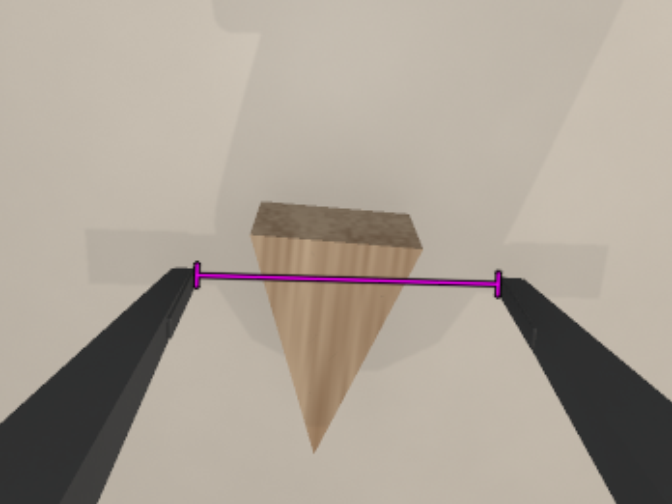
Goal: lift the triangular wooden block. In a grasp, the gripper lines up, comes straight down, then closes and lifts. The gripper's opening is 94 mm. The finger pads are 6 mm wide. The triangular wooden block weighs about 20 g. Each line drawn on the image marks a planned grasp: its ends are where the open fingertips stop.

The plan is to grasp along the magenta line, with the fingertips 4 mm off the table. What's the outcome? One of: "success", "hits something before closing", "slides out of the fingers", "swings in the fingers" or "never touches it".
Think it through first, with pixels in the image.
Open fingertips: [196, 275] and [498, 284]
Way in: clear.
The fingers overlap it by 17 mm from their tips.
Width at the pads: 32 mm
Once gripped, the pads press on it about 20° from head-on.
Weight: about 20 g
Center of mass: [328, 294], 1 mm horizontally from the middle of where it's gripped
The pads can hold that.
Answer: success
